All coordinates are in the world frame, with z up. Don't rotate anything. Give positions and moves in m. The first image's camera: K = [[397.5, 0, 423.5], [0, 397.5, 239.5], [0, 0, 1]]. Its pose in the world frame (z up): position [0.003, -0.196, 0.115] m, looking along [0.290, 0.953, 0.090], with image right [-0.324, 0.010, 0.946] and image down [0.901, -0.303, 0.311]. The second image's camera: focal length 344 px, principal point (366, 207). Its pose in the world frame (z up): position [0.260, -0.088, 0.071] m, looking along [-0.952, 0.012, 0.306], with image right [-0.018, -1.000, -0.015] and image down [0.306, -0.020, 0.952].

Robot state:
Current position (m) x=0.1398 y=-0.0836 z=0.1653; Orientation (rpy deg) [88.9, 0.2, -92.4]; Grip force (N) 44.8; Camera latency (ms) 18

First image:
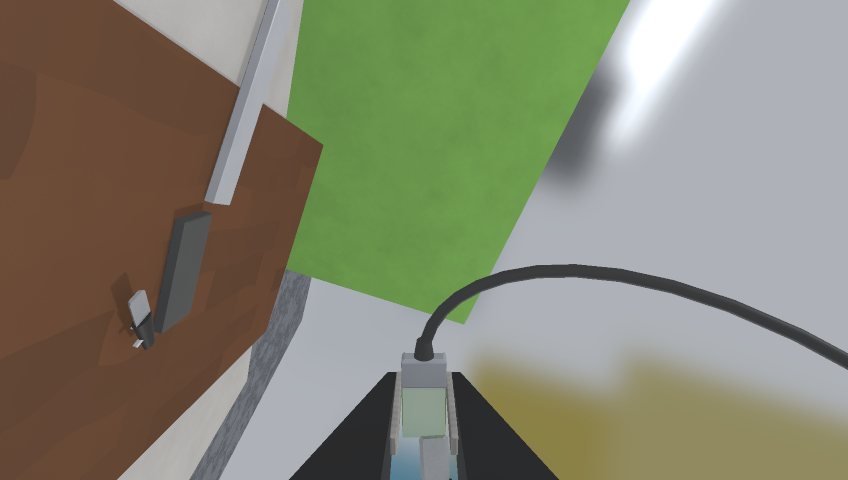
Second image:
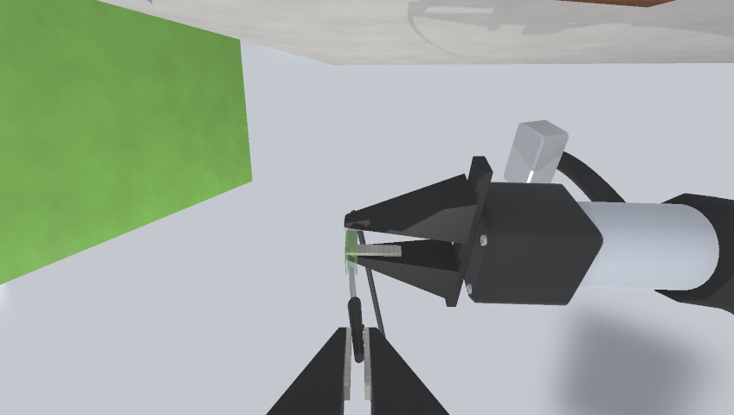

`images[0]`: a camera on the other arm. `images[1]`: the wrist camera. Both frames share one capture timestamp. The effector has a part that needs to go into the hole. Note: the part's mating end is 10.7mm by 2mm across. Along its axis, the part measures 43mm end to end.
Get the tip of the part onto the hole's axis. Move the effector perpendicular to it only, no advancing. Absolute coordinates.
x=0.1409 y=-0.0836 z=0.1620
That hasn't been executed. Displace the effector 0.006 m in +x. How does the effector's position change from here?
x=0.0060 y=0.0000 z=0.0000
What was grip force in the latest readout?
44.8 N
